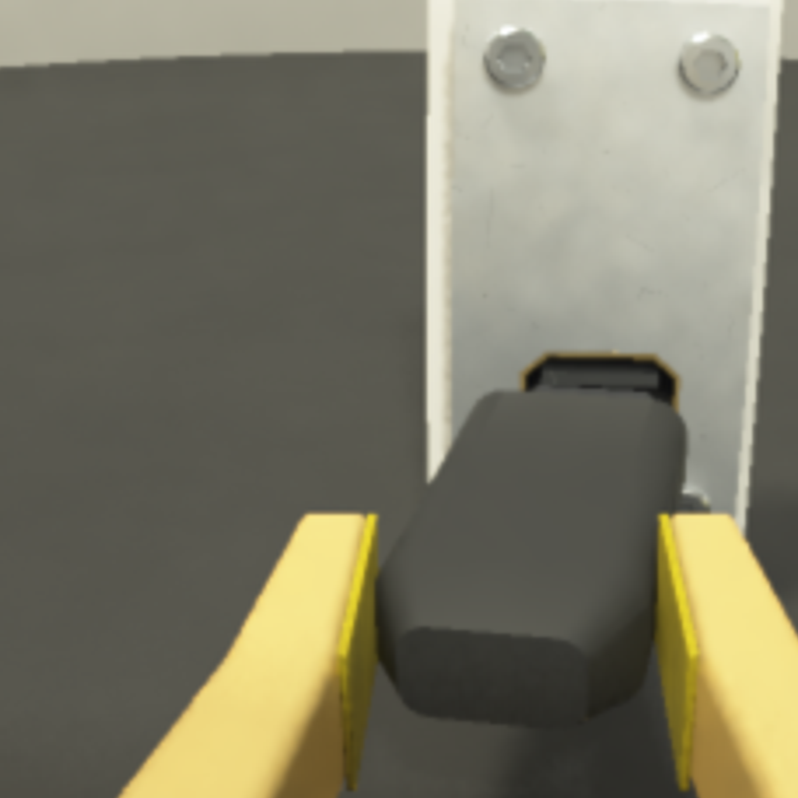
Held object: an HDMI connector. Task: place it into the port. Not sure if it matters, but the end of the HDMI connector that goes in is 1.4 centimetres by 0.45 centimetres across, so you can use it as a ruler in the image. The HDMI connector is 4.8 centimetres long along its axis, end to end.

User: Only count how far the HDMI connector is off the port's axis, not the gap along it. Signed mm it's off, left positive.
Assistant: 1.1 mm

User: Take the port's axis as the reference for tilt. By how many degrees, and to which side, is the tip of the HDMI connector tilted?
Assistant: 10° to the right

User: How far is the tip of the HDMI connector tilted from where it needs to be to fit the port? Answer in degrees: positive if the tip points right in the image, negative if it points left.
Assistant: +10°

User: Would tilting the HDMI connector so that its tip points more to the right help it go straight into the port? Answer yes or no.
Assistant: no
